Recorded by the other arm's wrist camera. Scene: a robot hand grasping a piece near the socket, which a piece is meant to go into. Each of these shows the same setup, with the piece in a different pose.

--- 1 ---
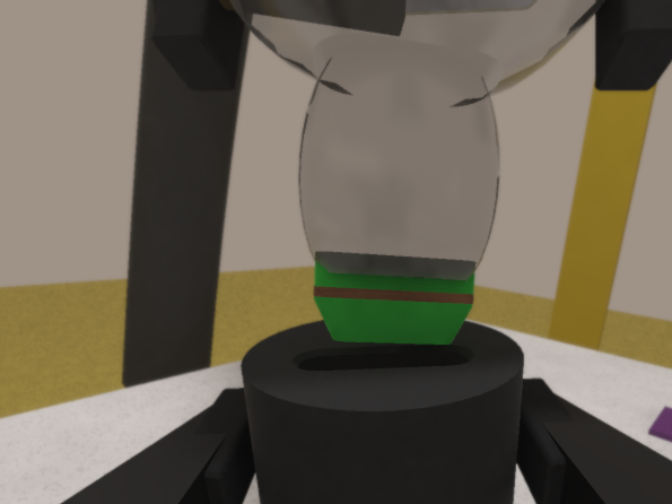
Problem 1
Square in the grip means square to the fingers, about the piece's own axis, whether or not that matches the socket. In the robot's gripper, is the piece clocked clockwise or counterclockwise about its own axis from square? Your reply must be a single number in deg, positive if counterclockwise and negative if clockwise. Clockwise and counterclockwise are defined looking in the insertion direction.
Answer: 16
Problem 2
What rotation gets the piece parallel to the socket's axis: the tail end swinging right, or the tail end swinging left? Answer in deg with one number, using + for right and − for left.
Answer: -4
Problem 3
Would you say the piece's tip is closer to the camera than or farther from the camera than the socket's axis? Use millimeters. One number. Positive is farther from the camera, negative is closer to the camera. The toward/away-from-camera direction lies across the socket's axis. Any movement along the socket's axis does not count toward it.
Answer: 2.4
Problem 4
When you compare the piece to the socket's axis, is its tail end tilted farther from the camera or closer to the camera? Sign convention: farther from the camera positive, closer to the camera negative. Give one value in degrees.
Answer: 11
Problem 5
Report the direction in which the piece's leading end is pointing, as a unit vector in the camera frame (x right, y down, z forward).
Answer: [-0.05, 0.99, 0.11]

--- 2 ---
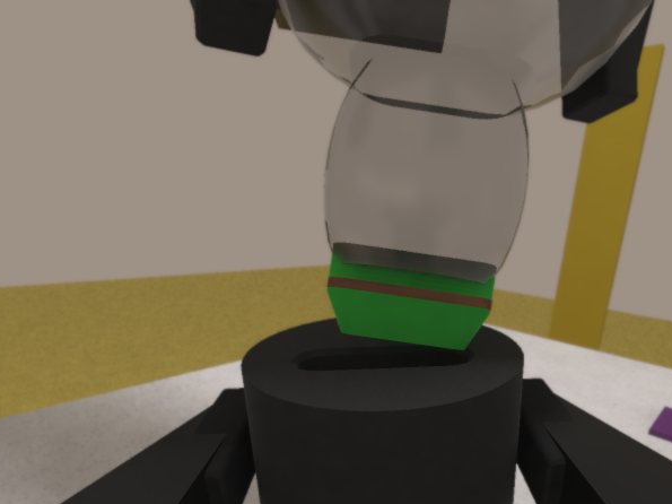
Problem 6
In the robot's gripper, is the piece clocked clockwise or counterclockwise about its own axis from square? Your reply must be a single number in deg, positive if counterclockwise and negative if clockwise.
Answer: -25
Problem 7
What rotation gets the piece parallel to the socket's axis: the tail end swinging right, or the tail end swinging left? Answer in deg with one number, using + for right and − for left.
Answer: -9
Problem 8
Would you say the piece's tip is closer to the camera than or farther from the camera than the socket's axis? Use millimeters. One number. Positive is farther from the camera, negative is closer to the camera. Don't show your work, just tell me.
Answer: 0.2
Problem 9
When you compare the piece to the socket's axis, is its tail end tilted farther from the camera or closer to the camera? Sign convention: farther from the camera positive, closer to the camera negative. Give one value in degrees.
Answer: 16
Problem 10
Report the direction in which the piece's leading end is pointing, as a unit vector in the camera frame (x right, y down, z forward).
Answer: [-0.14, 0.99, 0.02]

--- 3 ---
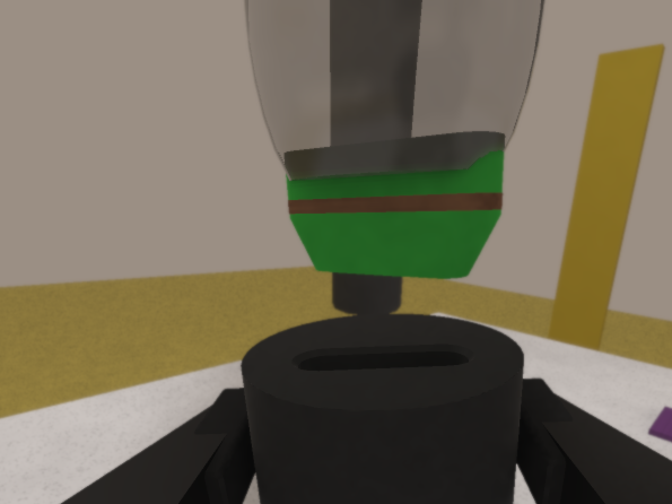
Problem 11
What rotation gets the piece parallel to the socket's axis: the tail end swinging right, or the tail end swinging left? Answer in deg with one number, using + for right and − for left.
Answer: 0
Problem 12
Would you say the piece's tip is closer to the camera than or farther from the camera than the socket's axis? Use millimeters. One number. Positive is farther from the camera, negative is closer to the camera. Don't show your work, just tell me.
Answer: -12.8
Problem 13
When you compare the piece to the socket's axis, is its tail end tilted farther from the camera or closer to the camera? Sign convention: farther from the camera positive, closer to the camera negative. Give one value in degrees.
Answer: 0
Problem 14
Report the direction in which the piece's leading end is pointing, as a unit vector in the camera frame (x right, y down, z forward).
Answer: [0.02, 0.96, 0.29]

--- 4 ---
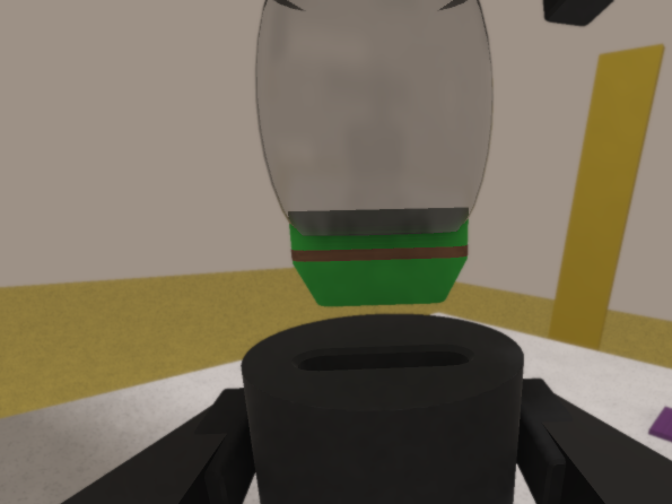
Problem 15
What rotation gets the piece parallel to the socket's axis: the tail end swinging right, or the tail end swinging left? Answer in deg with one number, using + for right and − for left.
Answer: 0
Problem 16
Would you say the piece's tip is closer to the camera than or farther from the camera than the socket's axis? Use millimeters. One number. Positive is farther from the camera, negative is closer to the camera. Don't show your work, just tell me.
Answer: 0.2
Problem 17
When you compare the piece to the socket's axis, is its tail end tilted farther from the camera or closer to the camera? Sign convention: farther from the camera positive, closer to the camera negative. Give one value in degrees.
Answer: 0
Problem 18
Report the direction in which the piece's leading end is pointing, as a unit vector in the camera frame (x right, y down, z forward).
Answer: [0.02, 0.96, 0.29]

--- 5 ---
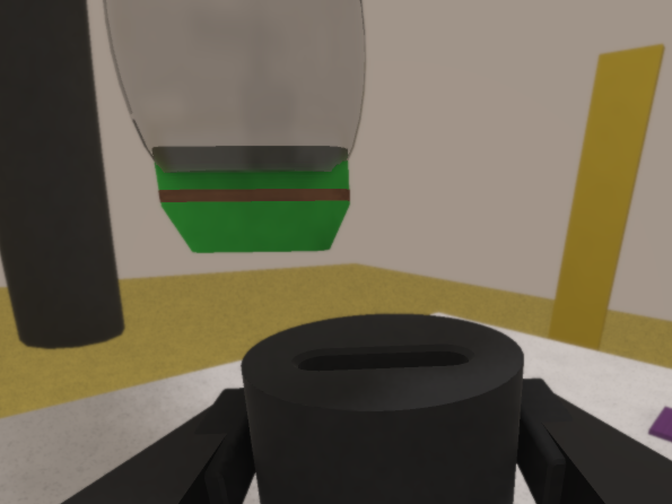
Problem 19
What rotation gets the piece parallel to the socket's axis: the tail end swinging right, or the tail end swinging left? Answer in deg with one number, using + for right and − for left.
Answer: -1
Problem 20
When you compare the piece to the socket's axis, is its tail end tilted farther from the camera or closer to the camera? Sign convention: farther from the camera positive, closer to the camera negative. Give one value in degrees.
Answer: 0
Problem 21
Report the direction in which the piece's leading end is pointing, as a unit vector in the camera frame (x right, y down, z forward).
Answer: [0.01, 0.96, 0.29]

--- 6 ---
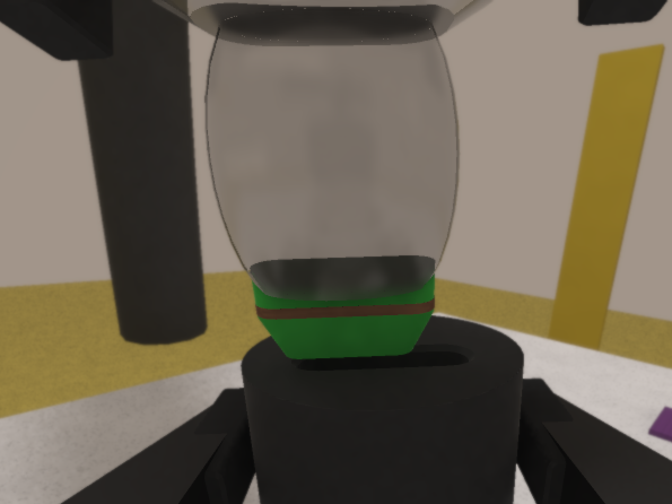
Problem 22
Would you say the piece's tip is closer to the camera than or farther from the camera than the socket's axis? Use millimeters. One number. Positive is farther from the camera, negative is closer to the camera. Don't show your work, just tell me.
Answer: -1.3
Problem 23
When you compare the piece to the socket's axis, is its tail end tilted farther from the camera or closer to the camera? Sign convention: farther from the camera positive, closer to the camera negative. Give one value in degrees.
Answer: -7
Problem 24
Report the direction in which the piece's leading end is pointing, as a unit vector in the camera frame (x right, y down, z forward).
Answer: [0.02, 0.92, 0.40]

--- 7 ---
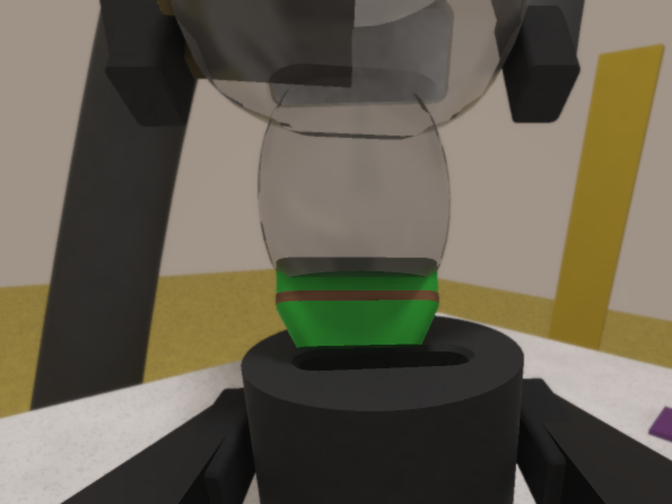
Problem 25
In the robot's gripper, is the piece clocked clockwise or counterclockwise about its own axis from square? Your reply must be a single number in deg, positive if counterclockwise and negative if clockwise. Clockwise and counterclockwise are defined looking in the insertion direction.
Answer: 5
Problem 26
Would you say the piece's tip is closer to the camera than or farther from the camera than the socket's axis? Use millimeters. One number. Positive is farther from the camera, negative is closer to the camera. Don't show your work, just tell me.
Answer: 0.3
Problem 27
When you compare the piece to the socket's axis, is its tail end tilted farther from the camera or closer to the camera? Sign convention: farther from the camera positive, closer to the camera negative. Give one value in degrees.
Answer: 24
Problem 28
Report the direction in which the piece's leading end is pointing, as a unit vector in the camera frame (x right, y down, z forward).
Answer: [0.03, 0.99, -0.12]

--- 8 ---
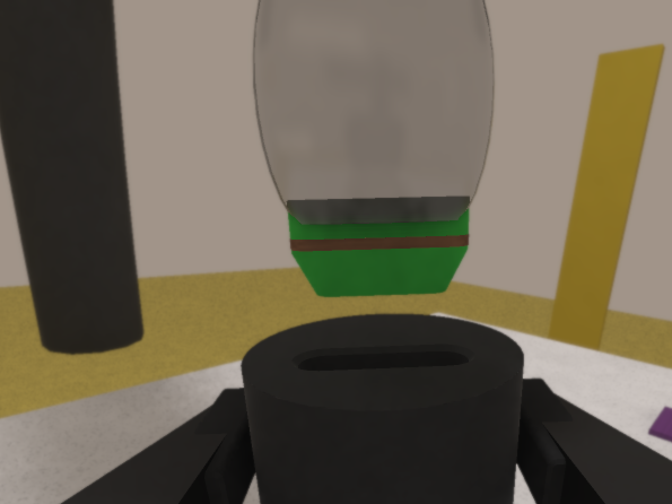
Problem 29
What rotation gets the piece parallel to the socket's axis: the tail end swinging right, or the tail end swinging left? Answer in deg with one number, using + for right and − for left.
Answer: 0
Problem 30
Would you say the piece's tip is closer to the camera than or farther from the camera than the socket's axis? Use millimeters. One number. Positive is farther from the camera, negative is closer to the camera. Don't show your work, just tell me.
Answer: 0.0
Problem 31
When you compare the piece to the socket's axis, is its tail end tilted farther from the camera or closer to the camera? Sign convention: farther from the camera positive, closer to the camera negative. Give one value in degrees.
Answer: 0
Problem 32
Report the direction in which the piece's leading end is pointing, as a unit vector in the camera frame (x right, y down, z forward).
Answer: [0.02, 0.96, 0.30]
